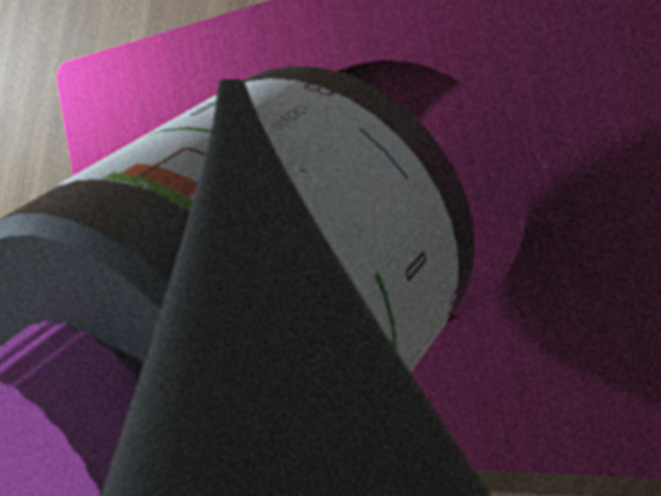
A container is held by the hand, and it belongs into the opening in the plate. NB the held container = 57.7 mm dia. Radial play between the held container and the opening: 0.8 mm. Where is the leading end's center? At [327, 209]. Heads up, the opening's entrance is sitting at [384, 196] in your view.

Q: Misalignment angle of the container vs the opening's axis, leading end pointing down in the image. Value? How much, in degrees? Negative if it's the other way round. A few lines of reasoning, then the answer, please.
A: Leading end at [327, 209]
50 mm back along its center line: [161, 354]
If it were straight, that would be at [173, 255]
The difference has a component of 93.7 px down in the image
At about 7.15 px/mm, that's 93.7 / 7.15 = 13.1 mm
Its back end leans asin(13.1 / 50) = 15° that way, so its leading end points up in the image
So: -15
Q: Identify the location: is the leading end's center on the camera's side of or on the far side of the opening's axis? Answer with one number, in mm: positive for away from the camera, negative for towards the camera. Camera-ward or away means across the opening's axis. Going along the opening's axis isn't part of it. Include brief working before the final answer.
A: Leading end at [327, 209], opening at [384, 196]
Gap along the axis ≈ 30.5 mm
Pushed straight in, it lands at [386, 191]
Its miss has a component of 4.4 px towards the camera
Scale that way ≈ 4.32 px/mm
Offset = 4.4 / 4.32 = 1.0 mm
So: -1.0
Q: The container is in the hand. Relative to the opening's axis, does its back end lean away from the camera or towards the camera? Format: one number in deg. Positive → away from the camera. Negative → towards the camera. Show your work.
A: Leading end at [327, 209]
50 mm back along its center line: [161, 354]
If it were straight, that would be at [173, 255]
The difference has a component of 51.9 px away from the camera
At about 5.54 px/mm, that's 51.9 / 5.54 = 9.4 mm
Its back end leans asin(9.4 / 50) = 11° that way, so its leading end points towards the camera
So: 11
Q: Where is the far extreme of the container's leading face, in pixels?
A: [226, 233]
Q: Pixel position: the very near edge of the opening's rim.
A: [517, 155]
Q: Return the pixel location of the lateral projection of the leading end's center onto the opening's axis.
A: [324, 215]
